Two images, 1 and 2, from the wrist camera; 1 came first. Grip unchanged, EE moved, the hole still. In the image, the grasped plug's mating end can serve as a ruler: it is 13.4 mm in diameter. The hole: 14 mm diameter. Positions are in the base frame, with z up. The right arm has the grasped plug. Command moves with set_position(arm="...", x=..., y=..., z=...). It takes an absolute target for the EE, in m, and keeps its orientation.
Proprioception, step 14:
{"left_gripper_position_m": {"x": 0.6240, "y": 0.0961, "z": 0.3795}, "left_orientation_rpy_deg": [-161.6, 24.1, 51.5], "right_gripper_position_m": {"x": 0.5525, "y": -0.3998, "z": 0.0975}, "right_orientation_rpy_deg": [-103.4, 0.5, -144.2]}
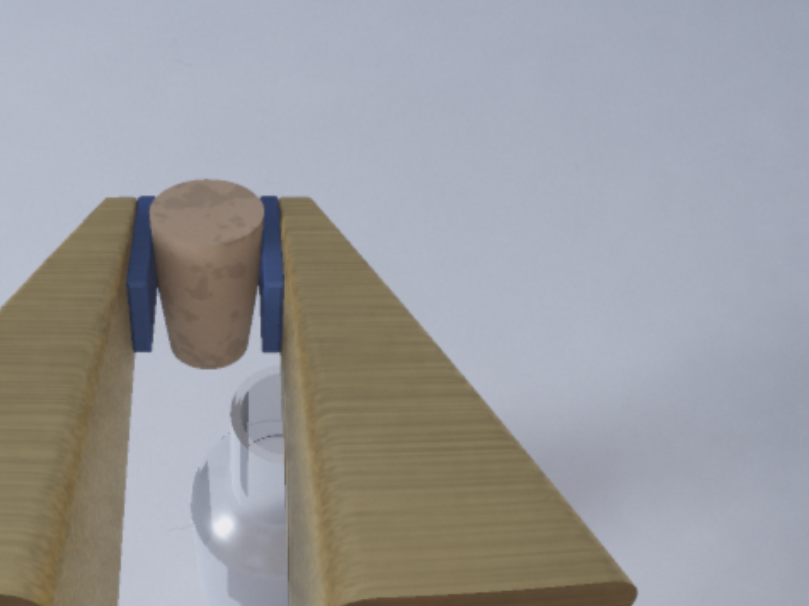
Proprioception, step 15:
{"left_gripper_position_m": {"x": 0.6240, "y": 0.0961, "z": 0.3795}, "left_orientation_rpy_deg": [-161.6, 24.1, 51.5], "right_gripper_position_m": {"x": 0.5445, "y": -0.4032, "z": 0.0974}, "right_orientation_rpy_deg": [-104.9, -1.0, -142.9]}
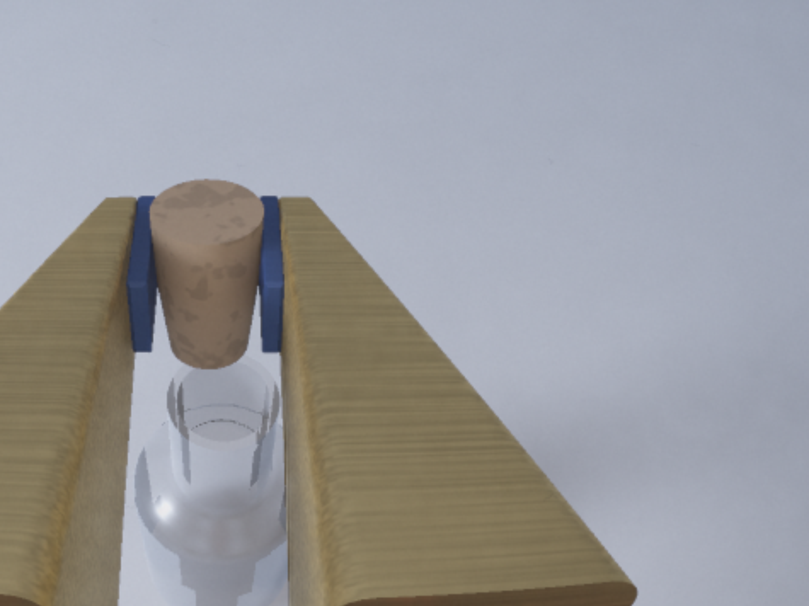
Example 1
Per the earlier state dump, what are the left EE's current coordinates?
{"x": 0.6240, "y": 0.0961, "z": 0.3795}

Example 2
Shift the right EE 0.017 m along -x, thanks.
set_position(arm="right", x=0.5275, y=-0.4032, z=0.0974)

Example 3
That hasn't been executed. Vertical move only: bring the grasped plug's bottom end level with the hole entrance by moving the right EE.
set_position(arm="right", x=0.5445, y=-0.4032, z=0.0857)

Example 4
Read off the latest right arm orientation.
[-104.9, -1.0, -142.9]
